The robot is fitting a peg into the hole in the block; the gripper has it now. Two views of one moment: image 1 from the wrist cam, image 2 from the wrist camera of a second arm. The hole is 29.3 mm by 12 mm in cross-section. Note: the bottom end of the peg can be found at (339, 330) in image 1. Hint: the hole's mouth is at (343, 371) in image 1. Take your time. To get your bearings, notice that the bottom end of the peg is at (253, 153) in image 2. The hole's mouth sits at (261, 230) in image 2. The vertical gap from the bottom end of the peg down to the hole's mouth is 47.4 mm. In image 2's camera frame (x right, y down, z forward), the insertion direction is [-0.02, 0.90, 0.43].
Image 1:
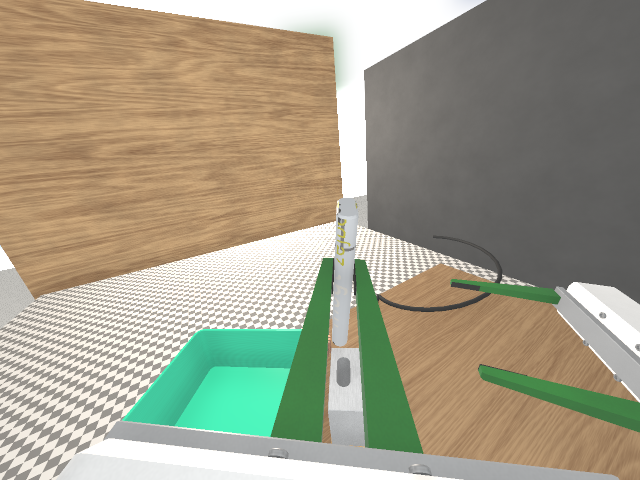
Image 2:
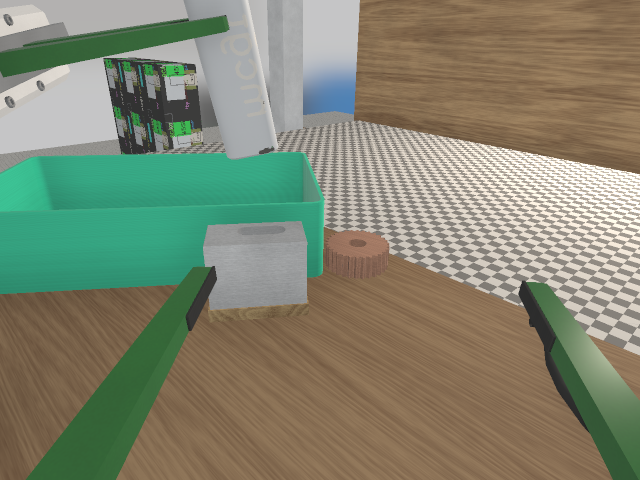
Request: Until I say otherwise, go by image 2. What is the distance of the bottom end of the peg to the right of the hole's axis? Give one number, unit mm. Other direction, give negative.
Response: -2.5

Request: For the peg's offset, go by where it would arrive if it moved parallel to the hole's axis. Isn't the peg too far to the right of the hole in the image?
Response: No

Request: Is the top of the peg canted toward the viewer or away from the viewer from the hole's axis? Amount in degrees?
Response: toward, 6.3°

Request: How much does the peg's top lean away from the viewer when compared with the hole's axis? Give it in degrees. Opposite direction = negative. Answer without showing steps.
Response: -6.3

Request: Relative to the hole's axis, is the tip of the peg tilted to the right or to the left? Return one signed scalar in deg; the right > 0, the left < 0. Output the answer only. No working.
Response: 10.1

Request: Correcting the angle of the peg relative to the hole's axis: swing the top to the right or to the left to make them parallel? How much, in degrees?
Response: right, 10.1°
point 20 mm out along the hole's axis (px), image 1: (342, 353)
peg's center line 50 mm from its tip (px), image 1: (342, 283)
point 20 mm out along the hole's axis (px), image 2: (259, 199)
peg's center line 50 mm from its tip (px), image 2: (230, 58)
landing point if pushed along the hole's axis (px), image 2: (257, 230)
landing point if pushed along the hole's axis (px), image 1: (343, 373)

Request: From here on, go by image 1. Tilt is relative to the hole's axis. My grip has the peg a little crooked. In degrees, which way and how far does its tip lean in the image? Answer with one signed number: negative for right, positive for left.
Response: 5.4°

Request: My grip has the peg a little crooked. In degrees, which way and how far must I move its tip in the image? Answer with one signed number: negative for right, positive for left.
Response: -5.4°
